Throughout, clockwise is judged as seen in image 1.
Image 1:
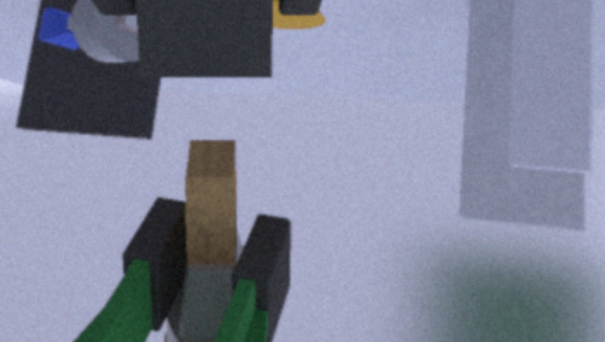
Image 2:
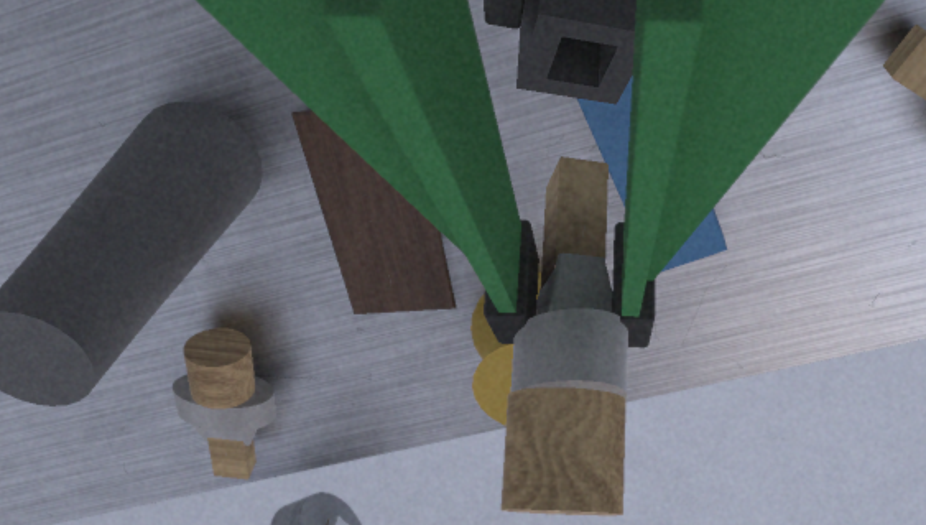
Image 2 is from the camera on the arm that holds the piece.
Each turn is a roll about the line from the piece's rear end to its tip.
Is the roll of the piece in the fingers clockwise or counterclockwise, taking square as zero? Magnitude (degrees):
15° counterclockwise

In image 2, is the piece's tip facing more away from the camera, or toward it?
away
